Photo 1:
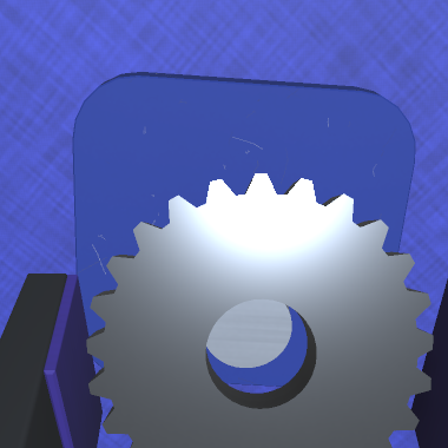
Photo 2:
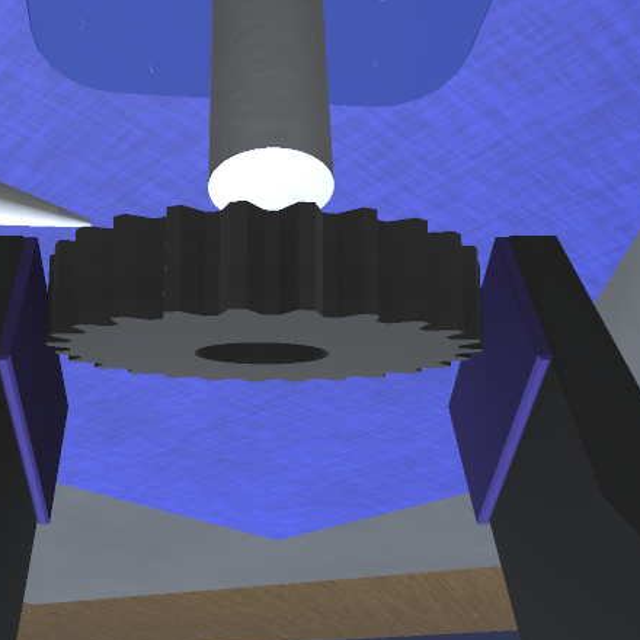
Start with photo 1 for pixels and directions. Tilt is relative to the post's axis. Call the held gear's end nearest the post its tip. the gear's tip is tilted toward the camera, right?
no
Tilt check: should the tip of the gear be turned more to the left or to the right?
right
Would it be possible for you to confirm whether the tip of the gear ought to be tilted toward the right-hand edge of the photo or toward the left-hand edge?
It ought to be tilted toward the right-hand edge.
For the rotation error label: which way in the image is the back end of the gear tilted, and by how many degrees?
Right, 2°
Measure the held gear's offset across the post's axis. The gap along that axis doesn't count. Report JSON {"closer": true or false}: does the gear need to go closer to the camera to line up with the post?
{"closer": false}
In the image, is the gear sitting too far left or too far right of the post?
Right
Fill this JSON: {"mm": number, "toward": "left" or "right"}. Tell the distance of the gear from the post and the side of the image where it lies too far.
{"mm": 1.1, "toward": "right"}
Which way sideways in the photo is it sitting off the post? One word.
right
